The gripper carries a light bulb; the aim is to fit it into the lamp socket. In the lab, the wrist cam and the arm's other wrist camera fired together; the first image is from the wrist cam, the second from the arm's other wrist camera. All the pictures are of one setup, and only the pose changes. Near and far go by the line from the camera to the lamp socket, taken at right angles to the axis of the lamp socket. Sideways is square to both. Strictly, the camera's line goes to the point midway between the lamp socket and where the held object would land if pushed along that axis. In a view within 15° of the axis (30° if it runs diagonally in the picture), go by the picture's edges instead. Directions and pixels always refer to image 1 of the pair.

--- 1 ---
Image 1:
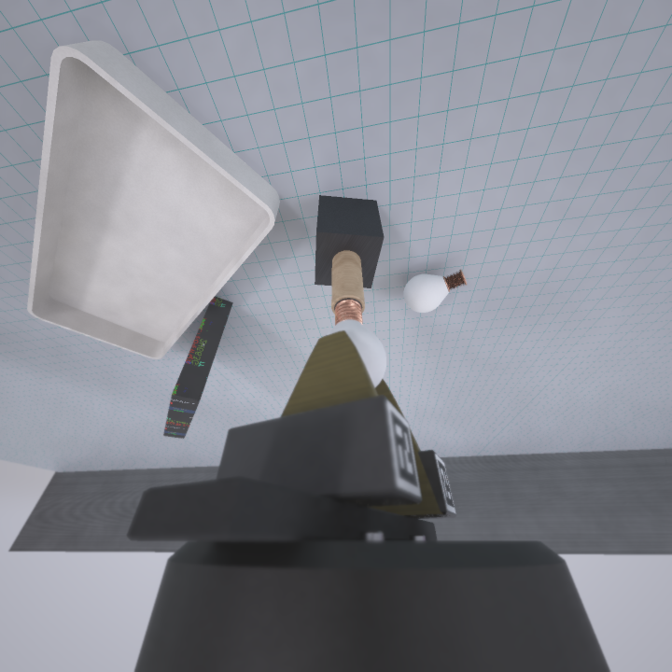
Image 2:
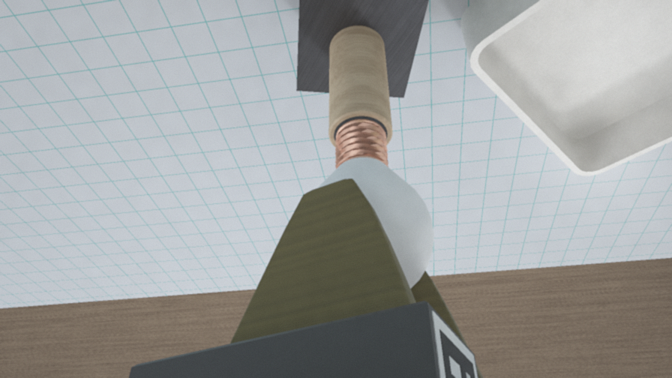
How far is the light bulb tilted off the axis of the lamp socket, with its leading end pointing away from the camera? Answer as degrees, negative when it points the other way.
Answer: 0.0

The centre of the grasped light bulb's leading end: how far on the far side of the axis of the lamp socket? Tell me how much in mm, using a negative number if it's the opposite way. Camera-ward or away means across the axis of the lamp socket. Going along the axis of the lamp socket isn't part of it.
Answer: 0.0

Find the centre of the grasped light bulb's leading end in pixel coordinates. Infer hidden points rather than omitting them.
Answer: (348,308)

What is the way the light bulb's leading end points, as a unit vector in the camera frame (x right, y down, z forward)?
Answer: [0.00, -0.79, 0.62]

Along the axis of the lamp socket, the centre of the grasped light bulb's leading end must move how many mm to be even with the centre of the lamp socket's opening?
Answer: 0.1 mm

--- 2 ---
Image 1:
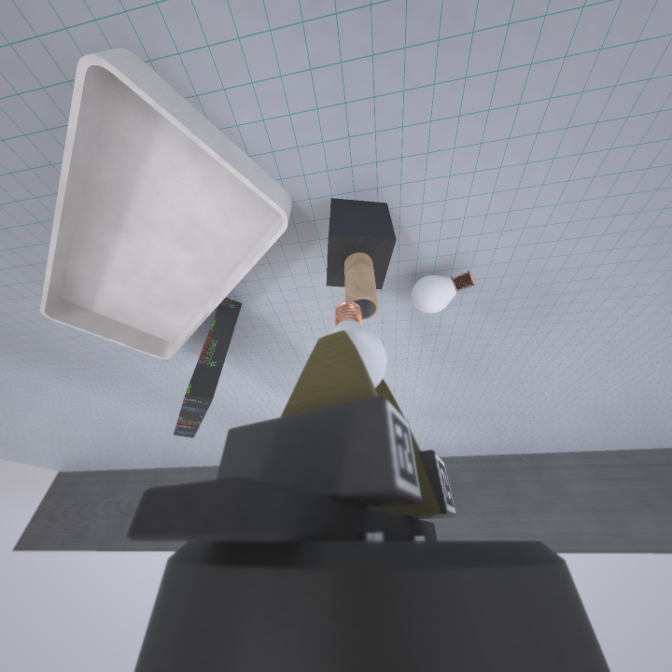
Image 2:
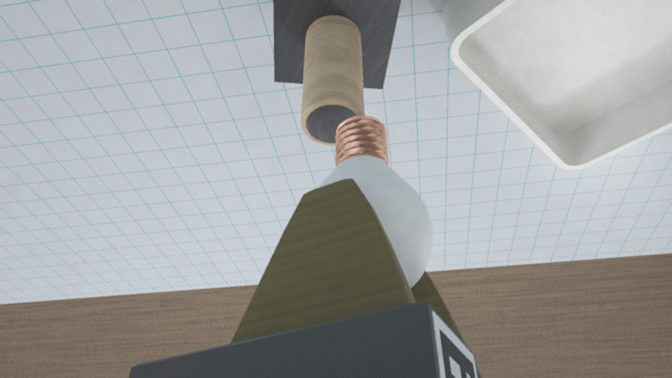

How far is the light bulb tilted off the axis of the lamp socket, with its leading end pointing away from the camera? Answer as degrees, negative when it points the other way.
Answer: 3.2

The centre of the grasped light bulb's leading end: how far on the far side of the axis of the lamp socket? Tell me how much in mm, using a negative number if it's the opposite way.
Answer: -1.3

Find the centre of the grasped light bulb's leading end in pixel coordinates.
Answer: (348,310)

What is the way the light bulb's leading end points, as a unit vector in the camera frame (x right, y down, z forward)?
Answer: [0.00, -0.75, 0.66]

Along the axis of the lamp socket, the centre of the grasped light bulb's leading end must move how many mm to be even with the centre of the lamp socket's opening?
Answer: 1.6 mm

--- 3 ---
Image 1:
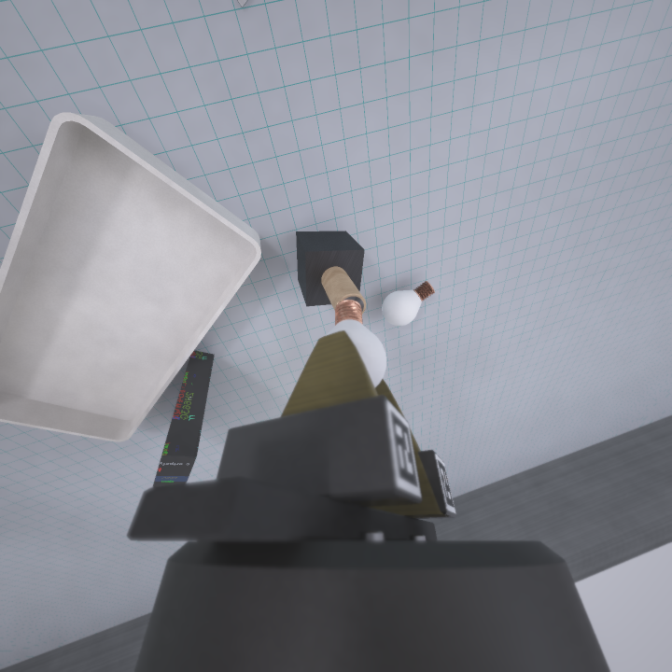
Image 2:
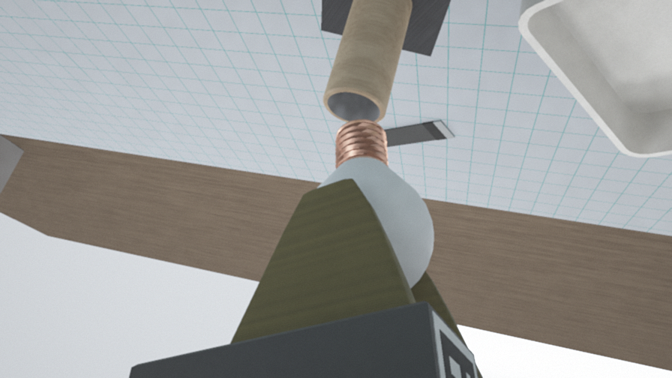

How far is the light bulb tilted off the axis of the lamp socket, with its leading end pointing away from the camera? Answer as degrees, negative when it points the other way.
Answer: -7.5

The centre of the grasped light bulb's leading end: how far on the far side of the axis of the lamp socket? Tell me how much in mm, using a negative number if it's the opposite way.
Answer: -4.2

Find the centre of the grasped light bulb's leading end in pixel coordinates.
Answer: (348,308)

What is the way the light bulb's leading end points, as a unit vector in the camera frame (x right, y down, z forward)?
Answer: [0.00, -0.79, 0.62]

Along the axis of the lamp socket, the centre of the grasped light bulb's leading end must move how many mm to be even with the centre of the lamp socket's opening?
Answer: 4.9 mm

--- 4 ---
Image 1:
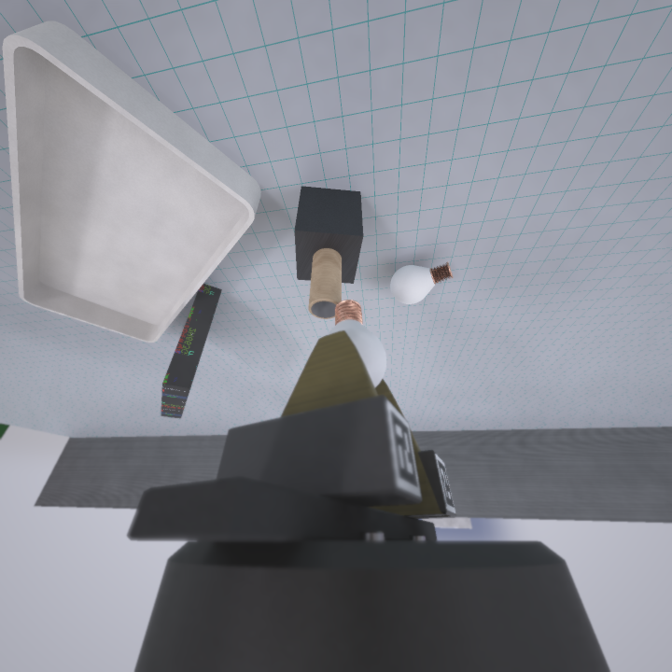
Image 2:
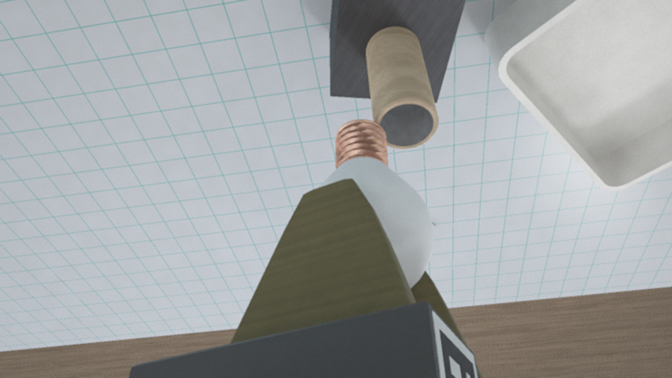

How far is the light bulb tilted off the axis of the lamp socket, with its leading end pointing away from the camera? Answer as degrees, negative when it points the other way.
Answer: 6.1

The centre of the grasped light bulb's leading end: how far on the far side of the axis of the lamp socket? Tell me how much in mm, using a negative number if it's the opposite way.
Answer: -2.4

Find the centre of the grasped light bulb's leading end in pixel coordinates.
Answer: (348,308)

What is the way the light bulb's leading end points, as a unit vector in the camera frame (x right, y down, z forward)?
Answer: [0.00, -0.79, 0.62]

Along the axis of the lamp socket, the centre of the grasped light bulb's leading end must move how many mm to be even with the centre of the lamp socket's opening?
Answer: 0.7 mm
